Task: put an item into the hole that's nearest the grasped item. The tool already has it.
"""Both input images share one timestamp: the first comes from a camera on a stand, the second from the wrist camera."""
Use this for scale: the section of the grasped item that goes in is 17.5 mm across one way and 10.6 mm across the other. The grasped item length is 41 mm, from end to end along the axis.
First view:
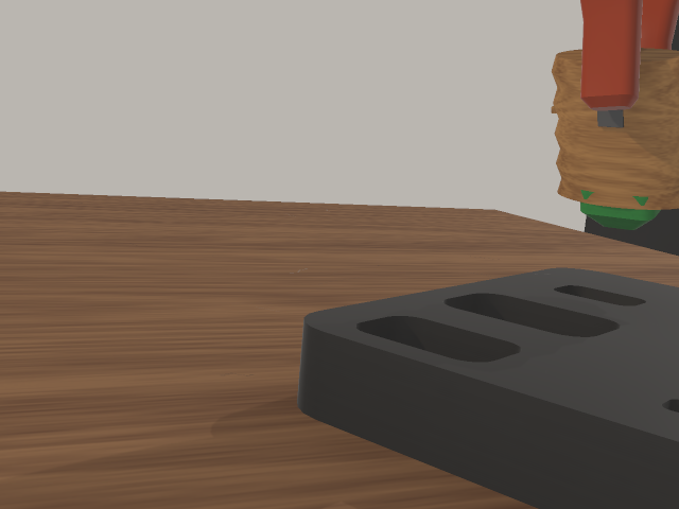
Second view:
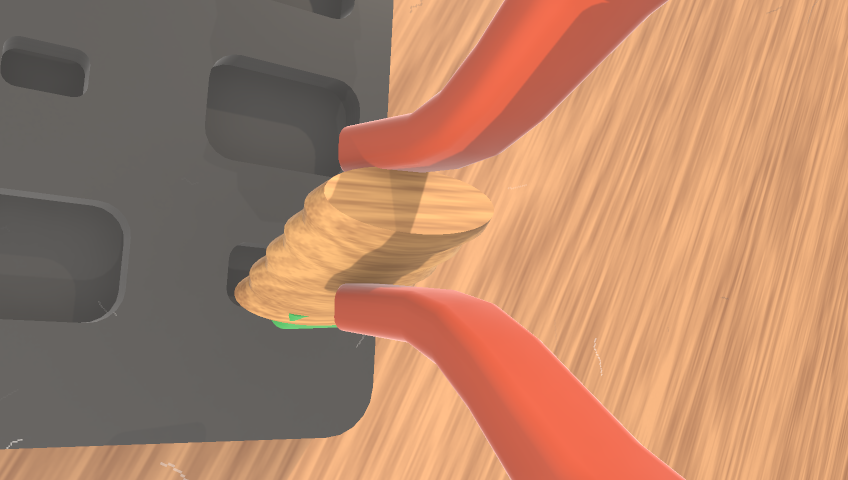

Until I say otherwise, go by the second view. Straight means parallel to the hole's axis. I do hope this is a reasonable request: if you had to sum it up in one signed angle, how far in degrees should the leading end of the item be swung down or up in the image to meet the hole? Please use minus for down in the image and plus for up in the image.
+22°
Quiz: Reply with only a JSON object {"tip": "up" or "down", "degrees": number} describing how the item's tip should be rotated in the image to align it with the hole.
{"tip": "up", "degrees": 22}
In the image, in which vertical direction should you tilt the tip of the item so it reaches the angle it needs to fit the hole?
Up
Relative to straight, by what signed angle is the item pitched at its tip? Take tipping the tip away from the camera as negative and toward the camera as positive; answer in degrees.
+3°
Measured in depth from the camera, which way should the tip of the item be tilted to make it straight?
Away from the camera
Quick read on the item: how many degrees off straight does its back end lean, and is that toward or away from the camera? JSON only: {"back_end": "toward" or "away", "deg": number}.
{"back_end": "away", "deg": 3}
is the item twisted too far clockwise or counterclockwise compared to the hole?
counterclockwise
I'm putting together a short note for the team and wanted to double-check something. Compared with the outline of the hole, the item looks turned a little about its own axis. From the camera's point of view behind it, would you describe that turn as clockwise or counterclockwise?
Counterclockwise
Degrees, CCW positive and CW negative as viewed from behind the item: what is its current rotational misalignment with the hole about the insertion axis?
5°
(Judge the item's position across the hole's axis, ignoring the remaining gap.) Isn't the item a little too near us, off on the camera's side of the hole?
Yes
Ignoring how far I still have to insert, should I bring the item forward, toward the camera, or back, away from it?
I should bring it back.
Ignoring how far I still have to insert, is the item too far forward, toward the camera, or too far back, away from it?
It's too far forward.
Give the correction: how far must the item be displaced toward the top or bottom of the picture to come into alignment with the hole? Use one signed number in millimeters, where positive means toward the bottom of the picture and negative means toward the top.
-6.7 mm
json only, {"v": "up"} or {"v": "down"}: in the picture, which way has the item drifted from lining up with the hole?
{"v": "down"}
